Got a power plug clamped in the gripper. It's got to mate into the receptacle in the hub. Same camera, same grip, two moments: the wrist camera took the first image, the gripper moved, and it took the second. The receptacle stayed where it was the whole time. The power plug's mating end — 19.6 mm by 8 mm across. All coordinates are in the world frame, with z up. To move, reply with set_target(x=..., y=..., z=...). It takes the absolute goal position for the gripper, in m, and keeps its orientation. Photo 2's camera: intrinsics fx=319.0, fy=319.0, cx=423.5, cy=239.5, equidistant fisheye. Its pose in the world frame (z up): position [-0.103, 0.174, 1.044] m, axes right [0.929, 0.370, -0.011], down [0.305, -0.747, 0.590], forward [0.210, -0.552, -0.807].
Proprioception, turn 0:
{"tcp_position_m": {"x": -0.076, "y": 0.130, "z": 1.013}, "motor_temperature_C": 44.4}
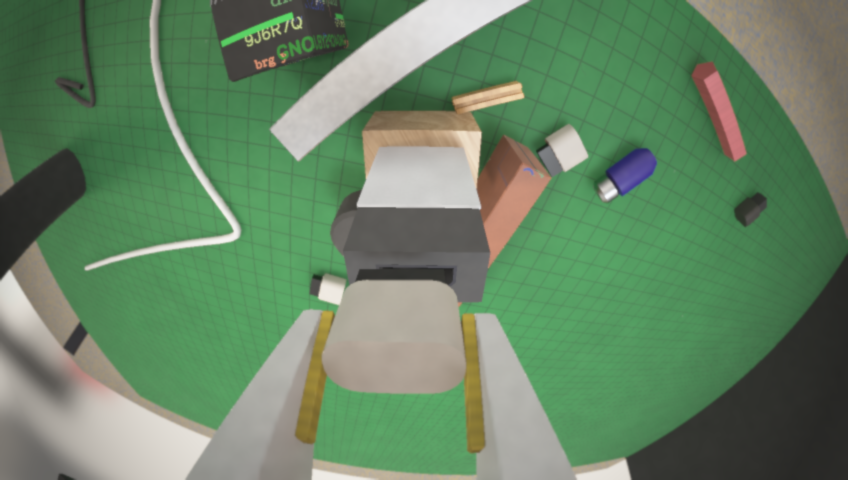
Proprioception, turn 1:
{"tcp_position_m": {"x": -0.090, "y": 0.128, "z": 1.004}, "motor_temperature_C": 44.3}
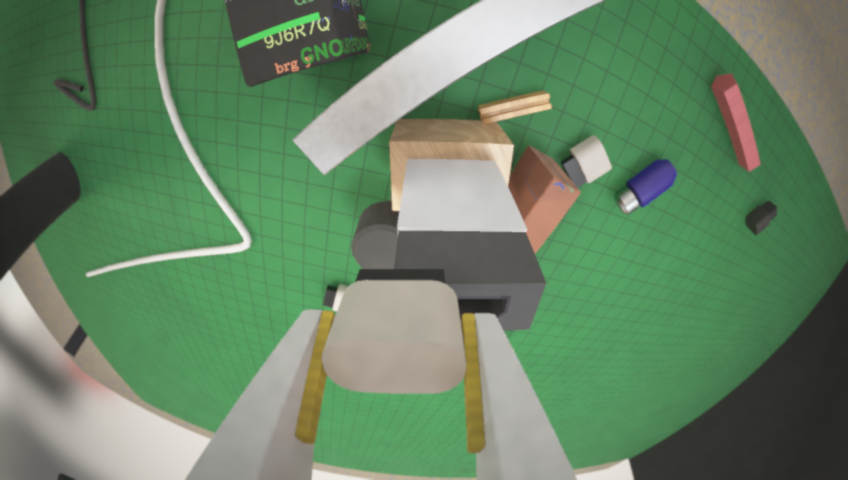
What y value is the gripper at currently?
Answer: 0.128

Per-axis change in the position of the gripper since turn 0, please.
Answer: {"x": -0.014, "y": -0.002, "z": -0.009}
